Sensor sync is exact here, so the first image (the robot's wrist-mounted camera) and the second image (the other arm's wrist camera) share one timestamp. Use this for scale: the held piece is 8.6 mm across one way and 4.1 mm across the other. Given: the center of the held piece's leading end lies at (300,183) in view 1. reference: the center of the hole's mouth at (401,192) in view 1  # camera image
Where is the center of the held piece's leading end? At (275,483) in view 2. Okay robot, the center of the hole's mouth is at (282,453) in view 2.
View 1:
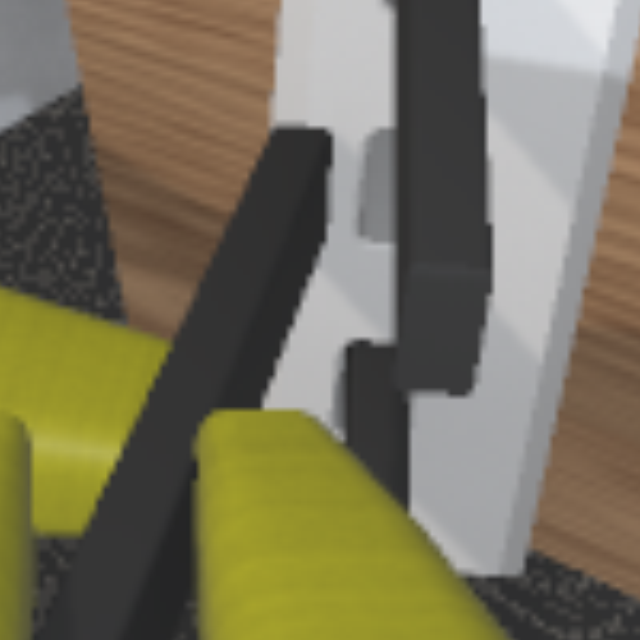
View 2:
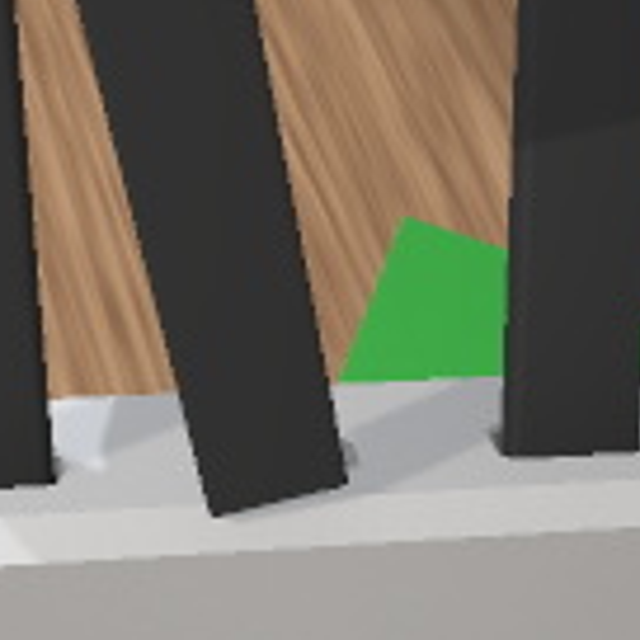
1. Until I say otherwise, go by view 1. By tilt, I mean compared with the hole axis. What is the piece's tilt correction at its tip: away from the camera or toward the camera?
The tip needs 11° toward the camera.

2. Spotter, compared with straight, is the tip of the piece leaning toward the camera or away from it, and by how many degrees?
Away from the camera, 11°

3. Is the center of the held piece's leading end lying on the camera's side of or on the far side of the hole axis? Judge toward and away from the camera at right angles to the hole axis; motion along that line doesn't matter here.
camera's side

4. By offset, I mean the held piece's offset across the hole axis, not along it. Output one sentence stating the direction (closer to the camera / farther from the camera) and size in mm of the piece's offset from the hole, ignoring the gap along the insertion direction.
The piece is 1 mm closer to the camera.

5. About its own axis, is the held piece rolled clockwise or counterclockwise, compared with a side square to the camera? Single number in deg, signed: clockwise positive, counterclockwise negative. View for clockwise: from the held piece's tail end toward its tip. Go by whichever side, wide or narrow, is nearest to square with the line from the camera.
-18

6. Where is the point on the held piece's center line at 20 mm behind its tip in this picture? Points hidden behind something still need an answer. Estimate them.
(234,336)

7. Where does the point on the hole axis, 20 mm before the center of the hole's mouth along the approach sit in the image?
(401,399)

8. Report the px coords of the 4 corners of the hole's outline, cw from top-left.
(369,131), (450,137), (433,250), (355,244)

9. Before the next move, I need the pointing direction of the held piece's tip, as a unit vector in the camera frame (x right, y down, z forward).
[0.29, -0.49, 0.83]

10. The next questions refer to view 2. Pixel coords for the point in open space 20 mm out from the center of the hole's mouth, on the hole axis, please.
(275,151)

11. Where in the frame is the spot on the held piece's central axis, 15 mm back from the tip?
(226,268)

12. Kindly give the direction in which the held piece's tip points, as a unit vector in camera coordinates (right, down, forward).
[0.17, 0.82, 0.54]

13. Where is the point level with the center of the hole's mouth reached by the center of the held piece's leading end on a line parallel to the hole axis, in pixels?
(275,500)

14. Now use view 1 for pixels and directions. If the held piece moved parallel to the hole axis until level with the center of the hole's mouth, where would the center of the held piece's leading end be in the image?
(300,172)

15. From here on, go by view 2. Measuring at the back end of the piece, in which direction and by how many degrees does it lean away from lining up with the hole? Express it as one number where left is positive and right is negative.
+9°

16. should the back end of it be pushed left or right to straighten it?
right
